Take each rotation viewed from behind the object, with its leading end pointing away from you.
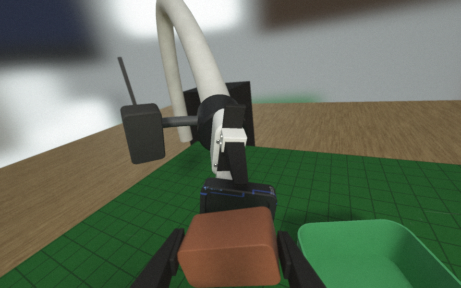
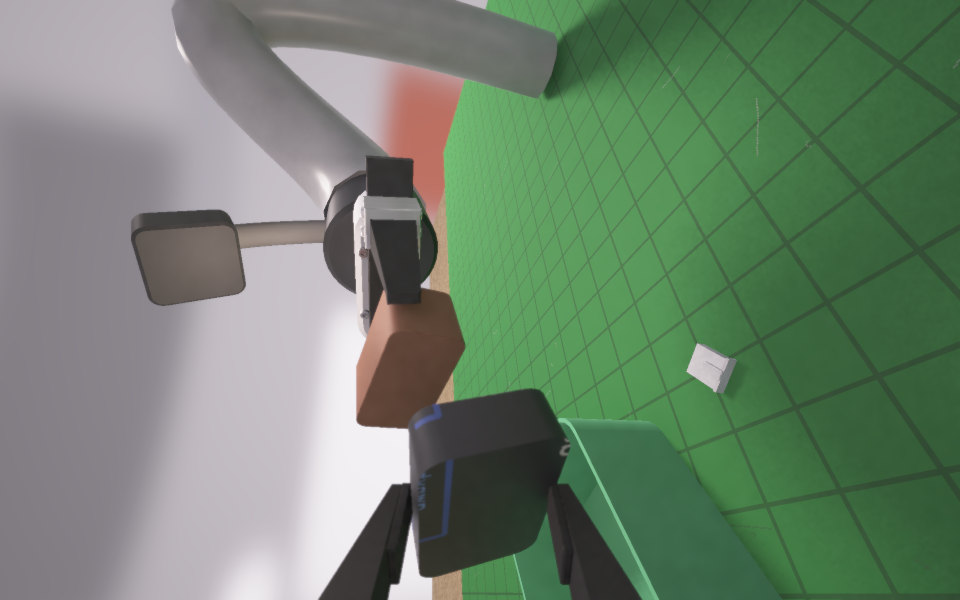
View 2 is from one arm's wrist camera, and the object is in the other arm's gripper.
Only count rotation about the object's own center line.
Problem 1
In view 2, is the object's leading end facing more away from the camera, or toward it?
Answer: toward
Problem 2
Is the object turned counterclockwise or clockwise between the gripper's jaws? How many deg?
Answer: 16 degrees counterclockwise
